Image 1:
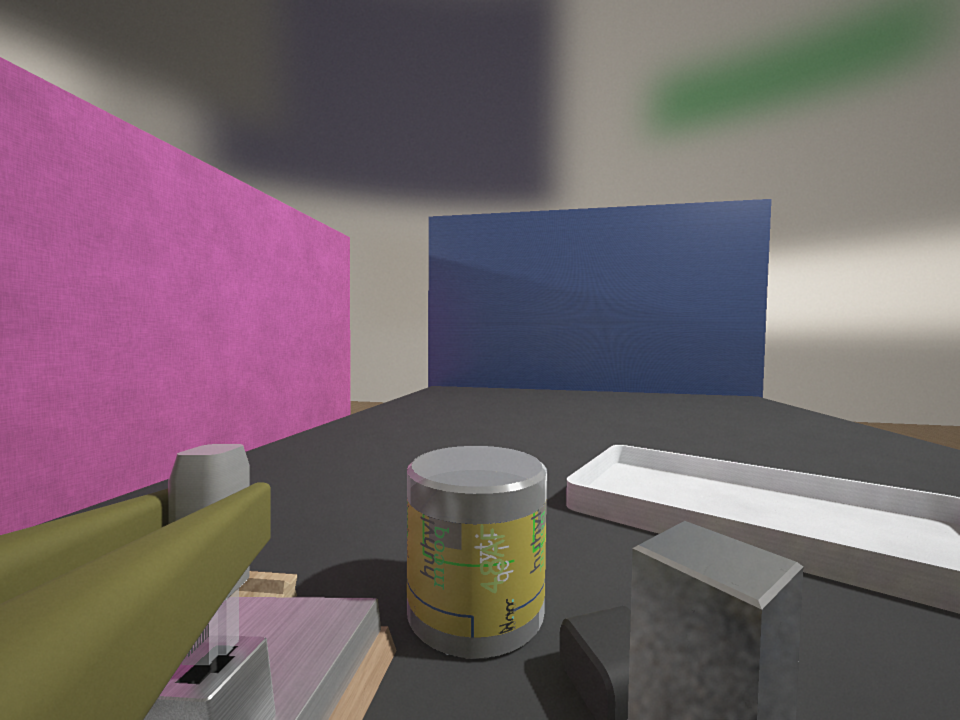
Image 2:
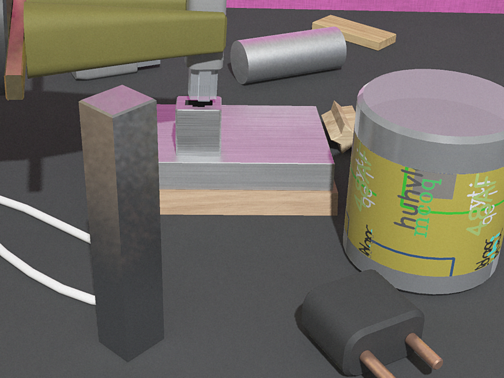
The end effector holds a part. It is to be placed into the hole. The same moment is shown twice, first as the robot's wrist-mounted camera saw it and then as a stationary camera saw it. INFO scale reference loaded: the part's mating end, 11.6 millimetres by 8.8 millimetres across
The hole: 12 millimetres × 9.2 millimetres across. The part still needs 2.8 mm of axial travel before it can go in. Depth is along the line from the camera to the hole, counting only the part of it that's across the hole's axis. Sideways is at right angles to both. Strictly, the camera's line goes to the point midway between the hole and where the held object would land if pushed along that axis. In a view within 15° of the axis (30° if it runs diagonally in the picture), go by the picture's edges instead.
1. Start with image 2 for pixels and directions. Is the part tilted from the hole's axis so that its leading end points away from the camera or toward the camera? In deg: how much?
5.6° away

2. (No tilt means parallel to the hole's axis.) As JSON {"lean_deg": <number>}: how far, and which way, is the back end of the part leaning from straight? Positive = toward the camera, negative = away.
{"lean_deg": 5.6}

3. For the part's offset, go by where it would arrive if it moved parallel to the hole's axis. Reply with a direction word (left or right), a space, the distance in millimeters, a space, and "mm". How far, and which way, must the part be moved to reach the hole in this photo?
left 1.4 mm

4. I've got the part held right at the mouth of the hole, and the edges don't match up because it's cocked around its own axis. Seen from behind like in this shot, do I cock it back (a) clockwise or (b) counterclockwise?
a

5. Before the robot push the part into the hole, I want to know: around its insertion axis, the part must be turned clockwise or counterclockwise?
Clockwise

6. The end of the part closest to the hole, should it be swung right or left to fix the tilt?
It should be swung right.

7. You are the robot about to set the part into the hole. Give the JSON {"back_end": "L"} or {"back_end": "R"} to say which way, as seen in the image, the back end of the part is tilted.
{"back_end": "R"}

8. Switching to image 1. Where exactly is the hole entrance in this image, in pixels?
(208, 663)

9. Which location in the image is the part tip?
(211, 648)

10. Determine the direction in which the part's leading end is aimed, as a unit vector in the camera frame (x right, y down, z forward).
[0.00, 1.00, 0.00]

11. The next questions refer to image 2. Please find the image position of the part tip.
(202, 96)

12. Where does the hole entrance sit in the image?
(198, 102)

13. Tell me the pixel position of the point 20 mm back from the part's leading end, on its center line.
(204, 53)

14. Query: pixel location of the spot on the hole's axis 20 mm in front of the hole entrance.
(198, 58)

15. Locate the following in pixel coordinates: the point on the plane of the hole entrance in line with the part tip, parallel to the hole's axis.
(202, 102)

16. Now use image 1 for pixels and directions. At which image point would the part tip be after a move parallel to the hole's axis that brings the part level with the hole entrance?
(212, 659)
